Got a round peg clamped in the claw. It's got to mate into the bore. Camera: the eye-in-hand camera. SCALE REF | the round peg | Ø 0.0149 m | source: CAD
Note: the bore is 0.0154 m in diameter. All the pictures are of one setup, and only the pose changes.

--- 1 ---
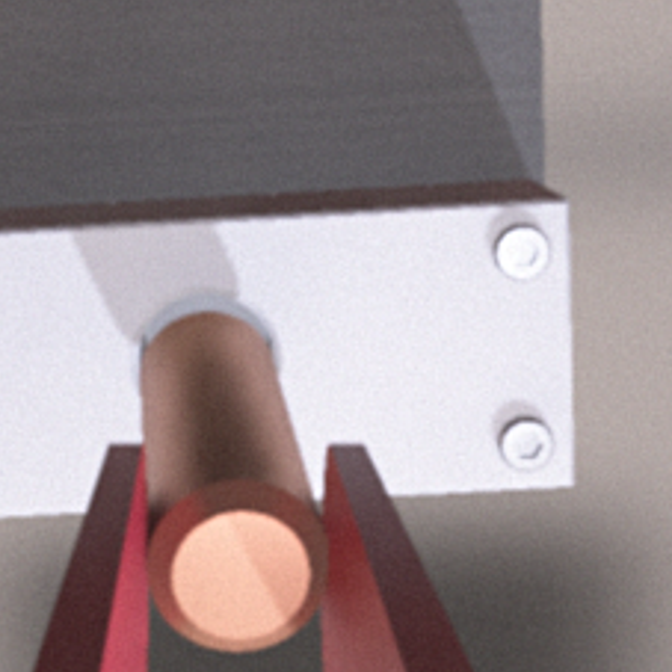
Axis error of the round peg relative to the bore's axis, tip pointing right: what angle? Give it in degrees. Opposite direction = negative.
-3
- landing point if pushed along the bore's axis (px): (206, 362)
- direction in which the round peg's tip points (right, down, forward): [-0.05, -0.29, 0.96]

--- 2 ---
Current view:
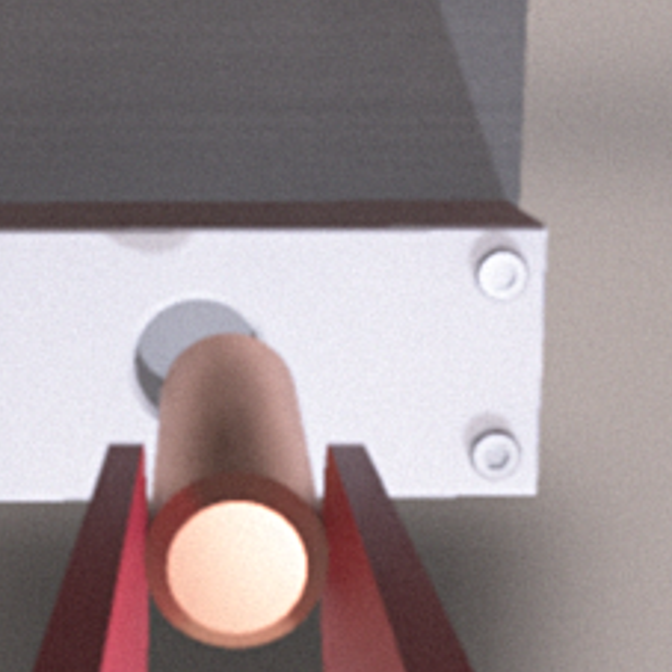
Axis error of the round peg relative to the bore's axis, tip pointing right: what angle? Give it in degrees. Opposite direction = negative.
+2
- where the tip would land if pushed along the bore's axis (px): (222, 364)
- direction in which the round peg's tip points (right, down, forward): [0.00, -0.23, 0.97]

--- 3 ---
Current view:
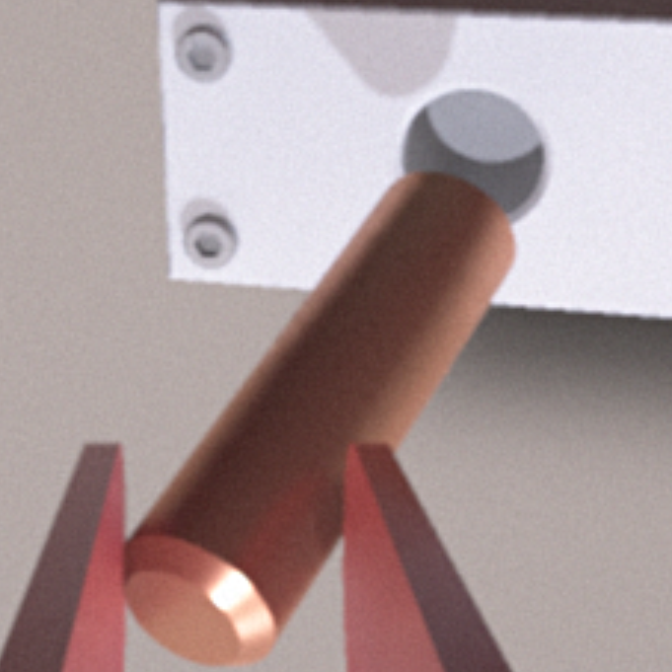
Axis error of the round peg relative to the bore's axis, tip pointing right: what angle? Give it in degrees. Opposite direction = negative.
+11
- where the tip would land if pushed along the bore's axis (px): (470, 175)
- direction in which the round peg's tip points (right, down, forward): [0.48, -0.63, 0.61]

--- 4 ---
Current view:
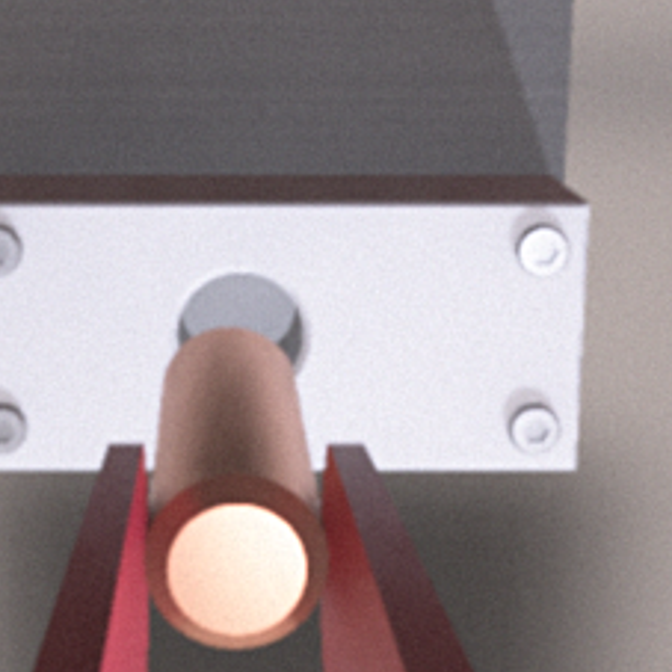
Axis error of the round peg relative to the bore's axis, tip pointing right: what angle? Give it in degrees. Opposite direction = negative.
0
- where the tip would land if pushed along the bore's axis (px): (227, 349)
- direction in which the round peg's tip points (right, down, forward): [0.00, -0.25, 0.97]
